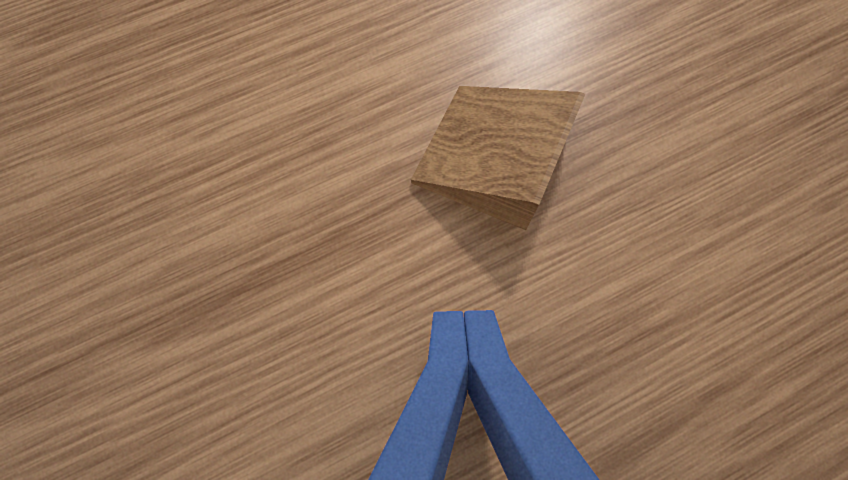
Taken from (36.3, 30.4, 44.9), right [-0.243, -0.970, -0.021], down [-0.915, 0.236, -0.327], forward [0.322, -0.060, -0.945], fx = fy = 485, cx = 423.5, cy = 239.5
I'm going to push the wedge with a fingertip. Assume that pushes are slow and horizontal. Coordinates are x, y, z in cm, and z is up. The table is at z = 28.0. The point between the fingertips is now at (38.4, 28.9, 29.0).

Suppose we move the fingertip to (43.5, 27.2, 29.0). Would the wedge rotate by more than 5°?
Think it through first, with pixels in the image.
The push goes from (463, 329) to (471, 179).
In the image, it goes mostly up.
The center of mass is at (508, 151).
The push's line passes left of the center of mass.
Pushing up, left of the center of mass, turns it clockwise.
Answer: Yes
